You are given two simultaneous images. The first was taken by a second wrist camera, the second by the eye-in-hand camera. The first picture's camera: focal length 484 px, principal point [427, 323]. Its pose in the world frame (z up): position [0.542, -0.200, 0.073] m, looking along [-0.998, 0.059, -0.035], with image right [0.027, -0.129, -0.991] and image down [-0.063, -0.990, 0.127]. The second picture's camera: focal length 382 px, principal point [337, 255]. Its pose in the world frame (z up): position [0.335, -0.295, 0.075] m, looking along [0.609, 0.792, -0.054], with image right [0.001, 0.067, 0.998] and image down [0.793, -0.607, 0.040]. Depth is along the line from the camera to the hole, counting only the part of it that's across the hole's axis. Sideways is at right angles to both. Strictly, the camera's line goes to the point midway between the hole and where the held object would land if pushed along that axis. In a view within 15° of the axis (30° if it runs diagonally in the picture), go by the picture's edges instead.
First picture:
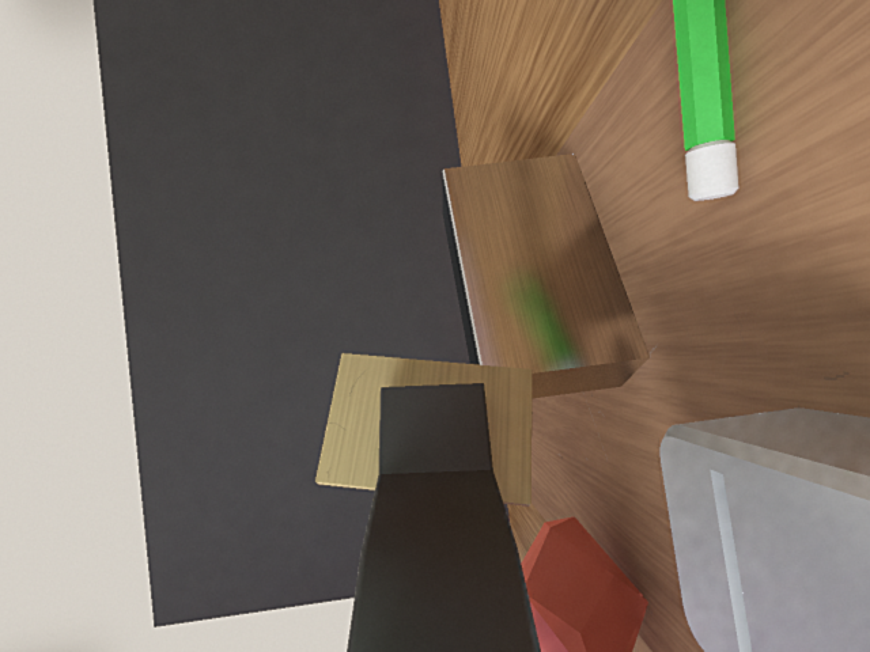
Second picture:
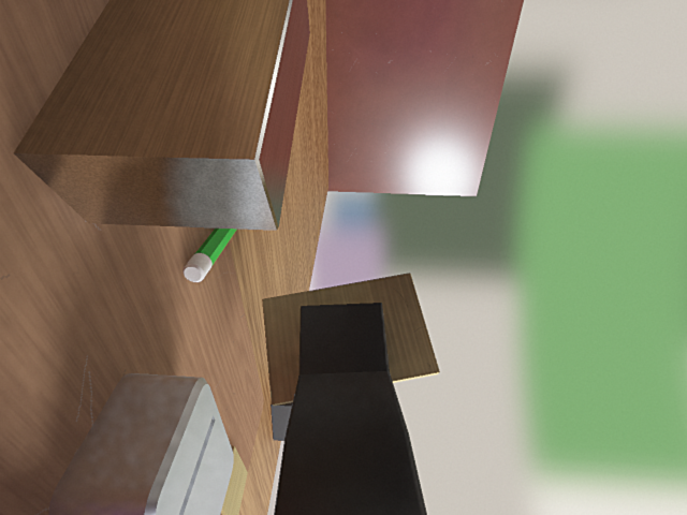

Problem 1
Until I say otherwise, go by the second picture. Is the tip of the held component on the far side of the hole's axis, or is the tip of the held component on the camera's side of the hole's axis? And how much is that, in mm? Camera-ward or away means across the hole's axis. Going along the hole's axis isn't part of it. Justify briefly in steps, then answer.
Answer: The second picture: tip at [267, 349], hole at [197, 466]
The first picture: tip at [531, 434], hole at [732, 572]
Let g be the gap along the axis, d the offset away from the second picture's camera, and s the offset downward in the second picture
s ≈ -34.3 mm
In the second picture it looks 12.7 mm out along the axis: 0.94 g + 0.33 d + 0.04 s = 12.7
In the first picture it looks 29.5 mm out along the axis: 0.89 g - 0.46 d - 0.02 s = 29.5
Solving: g = 22.0 mm, d = -20.1 mm
Answer: camera's side, 20.1 mm
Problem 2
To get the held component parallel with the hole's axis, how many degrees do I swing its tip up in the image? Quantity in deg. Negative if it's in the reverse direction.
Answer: 13
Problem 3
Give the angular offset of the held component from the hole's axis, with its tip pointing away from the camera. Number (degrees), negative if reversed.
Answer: -1
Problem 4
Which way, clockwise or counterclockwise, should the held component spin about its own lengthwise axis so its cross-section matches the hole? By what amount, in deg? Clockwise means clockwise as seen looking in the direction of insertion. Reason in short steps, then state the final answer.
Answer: Across its tip, its midline runs from [262, 300] to [272, 405]
Matched to the hole, that would run from [267, 311] to [267, 396]
So it's rolled about 25° counterclockwise
Answer: clockwise, 25°
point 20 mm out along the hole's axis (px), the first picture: [612, 590]
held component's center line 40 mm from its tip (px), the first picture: [363, 418]
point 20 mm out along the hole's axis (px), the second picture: [259, 470]
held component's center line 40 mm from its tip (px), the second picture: [397, 325]
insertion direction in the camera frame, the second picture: [-1.00, -0.04, 0.05]
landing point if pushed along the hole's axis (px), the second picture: [195, 345]
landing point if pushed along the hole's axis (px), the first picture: [622, 421]
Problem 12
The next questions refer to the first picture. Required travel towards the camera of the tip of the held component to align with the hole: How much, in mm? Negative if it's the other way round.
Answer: 26.8
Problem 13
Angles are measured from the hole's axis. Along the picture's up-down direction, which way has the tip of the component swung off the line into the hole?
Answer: Downward
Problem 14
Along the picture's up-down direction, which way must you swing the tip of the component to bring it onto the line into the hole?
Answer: Upward
